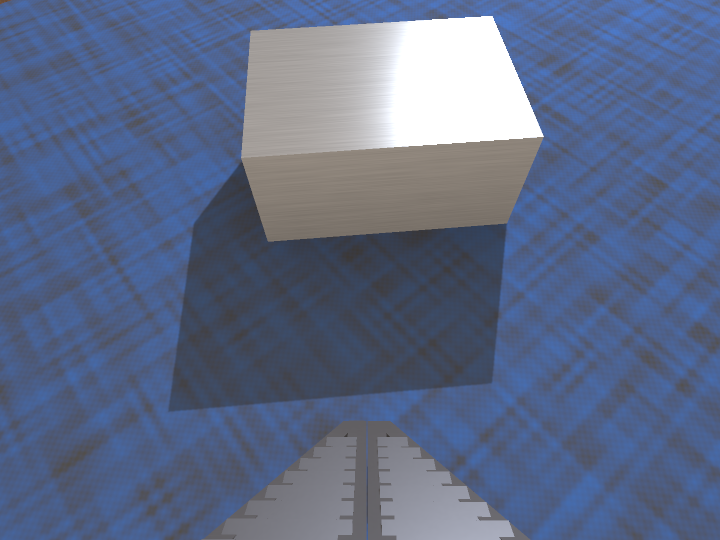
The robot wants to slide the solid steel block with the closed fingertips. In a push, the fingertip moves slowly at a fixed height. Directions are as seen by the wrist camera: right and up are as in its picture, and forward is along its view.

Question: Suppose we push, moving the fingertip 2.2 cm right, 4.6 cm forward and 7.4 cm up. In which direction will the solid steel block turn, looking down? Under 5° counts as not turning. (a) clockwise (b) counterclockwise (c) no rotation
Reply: b

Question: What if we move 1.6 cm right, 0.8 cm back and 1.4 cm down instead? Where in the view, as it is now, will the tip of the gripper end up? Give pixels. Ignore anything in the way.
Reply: (460, 536)
